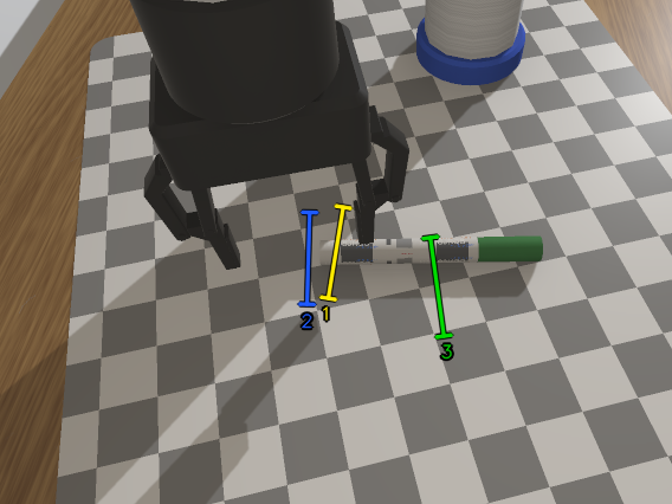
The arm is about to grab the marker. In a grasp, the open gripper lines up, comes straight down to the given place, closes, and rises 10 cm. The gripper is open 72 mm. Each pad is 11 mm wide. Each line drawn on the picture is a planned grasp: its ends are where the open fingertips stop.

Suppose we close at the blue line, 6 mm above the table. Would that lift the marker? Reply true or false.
false
